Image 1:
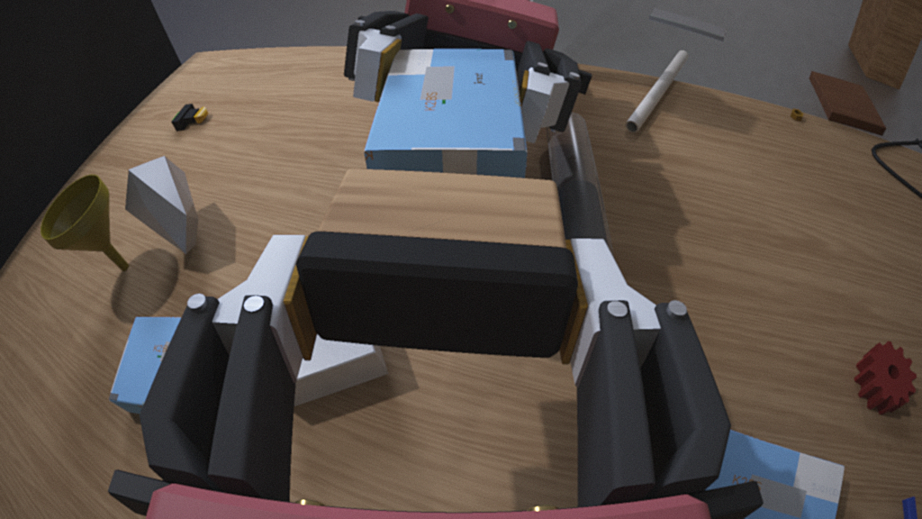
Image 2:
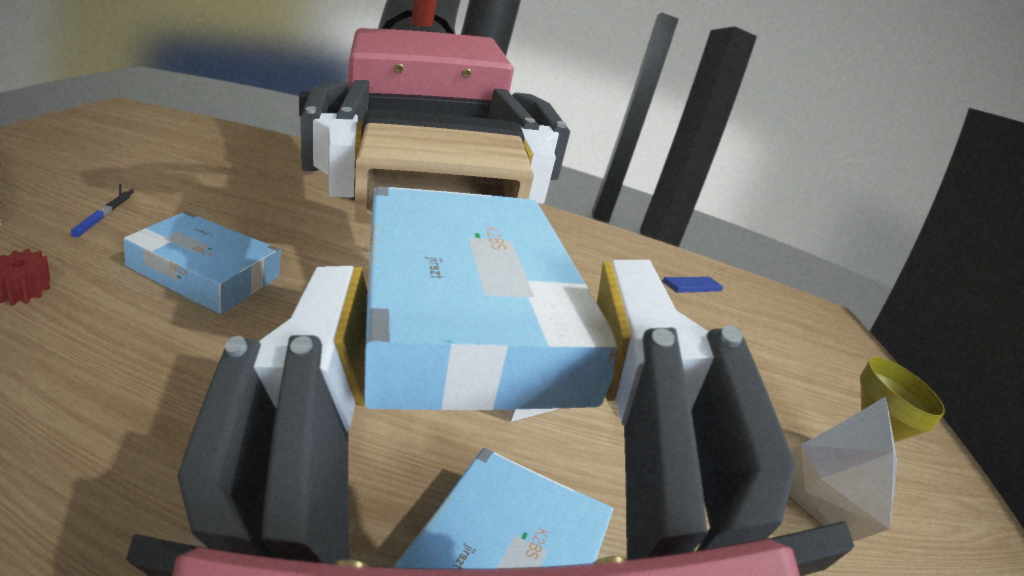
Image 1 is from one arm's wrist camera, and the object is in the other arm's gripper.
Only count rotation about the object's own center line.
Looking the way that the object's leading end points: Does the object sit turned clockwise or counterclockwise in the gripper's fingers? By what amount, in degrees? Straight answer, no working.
clockwise, 11.1 degrees

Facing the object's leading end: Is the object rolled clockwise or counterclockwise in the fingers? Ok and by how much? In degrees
counterclockwise, 11.1 degrees
